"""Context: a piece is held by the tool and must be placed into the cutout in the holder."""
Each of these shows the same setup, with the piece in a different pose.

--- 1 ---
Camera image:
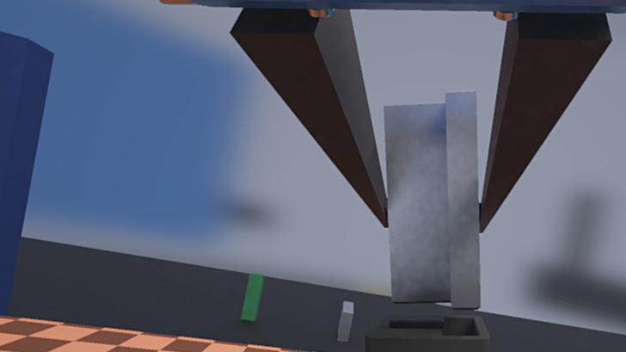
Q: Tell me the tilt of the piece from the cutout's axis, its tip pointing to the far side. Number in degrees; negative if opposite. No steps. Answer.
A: 6
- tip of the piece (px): [435, 299]
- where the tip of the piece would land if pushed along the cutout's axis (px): [435, 325]
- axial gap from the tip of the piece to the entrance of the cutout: 11.3 mm

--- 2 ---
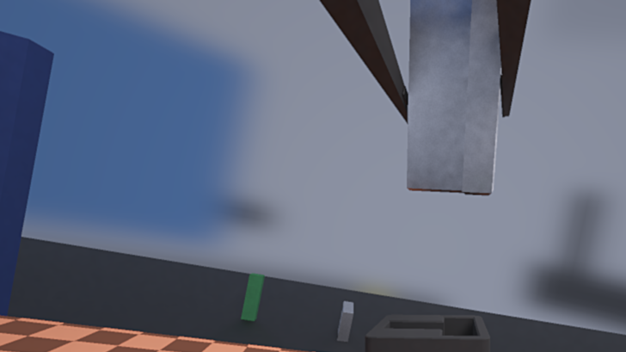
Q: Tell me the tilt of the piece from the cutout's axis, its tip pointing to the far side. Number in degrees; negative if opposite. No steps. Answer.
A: 13
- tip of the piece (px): [450, 191]
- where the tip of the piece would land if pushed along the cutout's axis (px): [450, 325]
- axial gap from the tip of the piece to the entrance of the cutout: 60.0 mm

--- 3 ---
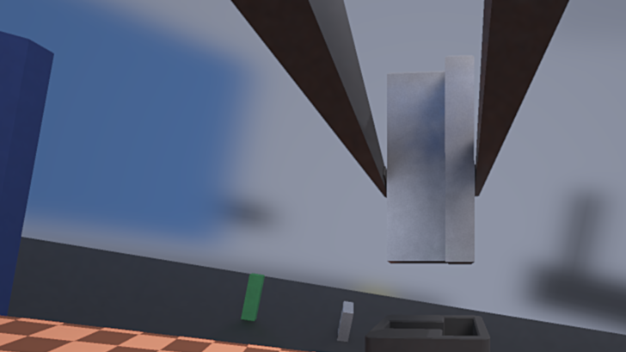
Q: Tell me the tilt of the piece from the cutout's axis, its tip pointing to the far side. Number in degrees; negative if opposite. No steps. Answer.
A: 0
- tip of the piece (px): [430, 263]
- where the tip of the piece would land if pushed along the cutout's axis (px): [430, 324]
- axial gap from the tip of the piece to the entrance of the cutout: 27.8 mm

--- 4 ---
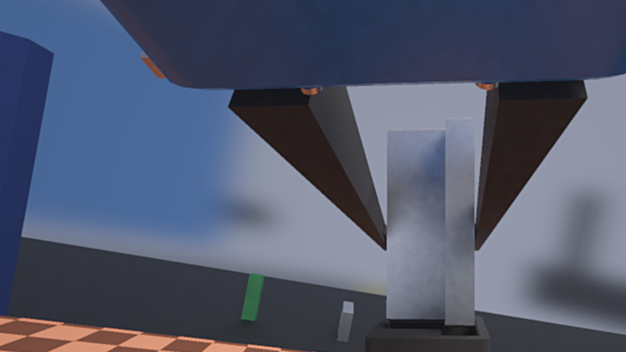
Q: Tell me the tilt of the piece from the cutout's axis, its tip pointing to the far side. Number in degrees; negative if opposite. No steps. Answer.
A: 0
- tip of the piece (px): [430, 318]
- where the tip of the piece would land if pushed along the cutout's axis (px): [430, 324]
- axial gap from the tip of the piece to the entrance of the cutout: 2.6 mm

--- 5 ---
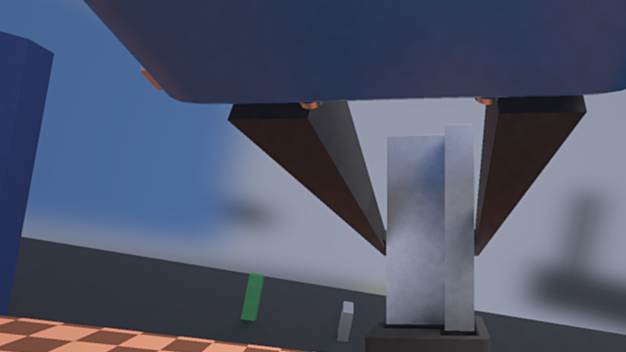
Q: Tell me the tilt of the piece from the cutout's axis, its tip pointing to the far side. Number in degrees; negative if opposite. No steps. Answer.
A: 0
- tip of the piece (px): [430, 324]
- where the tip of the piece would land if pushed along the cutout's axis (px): [430, 324]
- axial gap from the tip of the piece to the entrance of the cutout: 0.2 mm

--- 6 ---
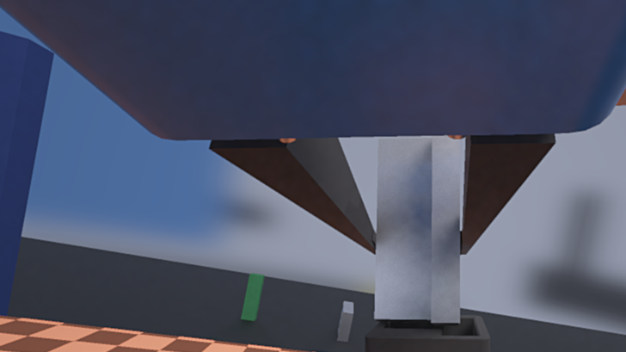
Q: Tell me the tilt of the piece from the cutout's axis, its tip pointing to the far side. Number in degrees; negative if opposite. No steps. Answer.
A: -5
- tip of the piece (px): [418, 320]
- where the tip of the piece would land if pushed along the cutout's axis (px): [418, 323]
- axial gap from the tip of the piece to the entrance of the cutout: 1.6 mm

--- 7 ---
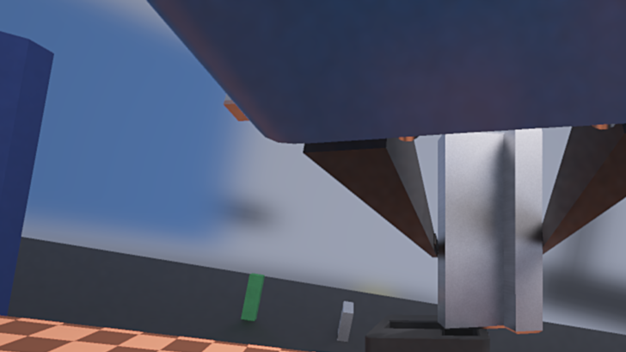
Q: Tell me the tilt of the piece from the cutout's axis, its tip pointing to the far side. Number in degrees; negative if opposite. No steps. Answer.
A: 0
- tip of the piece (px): [482, 325]
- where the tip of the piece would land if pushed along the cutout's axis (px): [482, 326]
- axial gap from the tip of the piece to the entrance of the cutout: 0.2 mm
